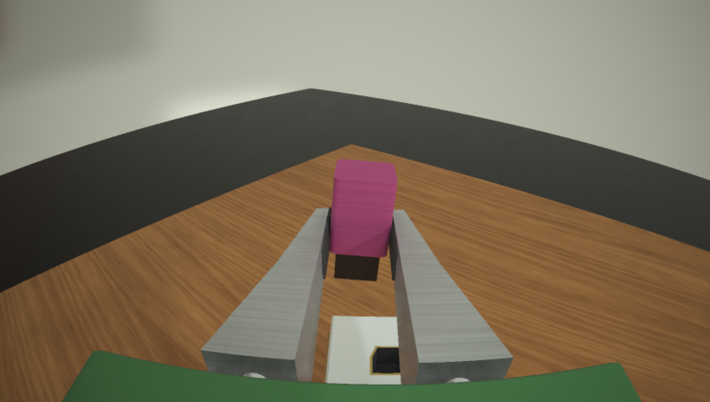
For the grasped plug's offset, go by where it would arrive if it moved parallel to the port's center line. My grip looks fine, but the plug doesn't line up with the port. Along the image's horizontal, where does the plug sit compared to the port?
To the left of it.
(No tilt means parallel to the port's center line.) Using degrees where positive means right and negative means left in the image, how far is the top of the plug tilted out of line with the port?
4°
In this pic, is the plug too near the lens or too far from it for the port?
Too far
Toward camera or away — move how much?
4.1 mm toward the camera.
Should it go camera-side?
Yes.
